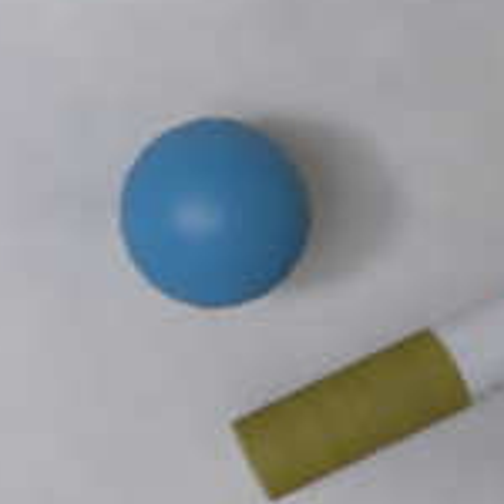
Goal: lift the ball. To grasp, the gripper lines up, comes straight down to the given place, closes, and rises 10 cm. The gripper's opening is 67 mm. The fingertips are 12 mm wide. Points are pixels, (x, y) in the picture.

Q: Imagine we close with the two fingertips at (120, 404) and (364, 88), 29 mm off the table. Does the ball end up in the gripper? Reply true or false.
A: false
